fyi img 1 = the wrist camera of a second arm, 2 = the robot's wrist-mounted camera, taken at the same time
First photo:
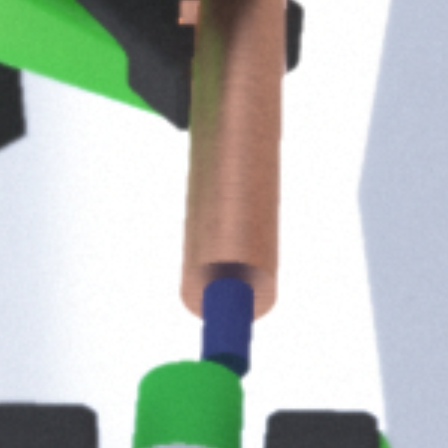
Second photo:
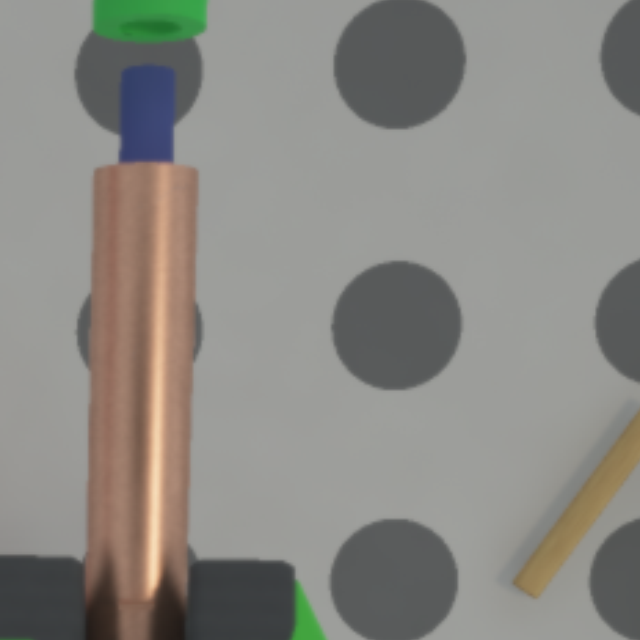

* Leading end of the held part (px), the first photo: [225, 368]
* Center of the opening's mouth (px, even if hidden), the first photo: [190, 392]
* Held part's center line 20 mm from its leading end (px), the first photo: [234, 154]
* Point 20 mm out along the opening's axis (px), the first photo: [205, 174]
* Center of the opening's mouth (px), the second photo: [149, 28]
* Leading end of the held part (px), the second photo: [148, 71]
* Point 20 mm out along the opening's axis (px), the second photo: [142, 342]
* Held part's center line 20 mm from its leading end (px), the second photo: [141, 376]
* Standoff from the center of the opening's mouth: 2 mm
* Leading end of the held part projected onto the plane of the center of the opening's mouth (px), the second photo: [149, 36]
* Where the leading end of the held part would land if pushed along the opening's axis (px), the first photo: [223, 394]
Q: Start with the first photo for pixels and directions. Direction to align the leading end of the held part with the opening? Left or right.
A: Left
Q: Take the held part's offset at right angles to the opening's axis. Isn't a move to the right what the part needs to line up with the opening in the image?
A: No
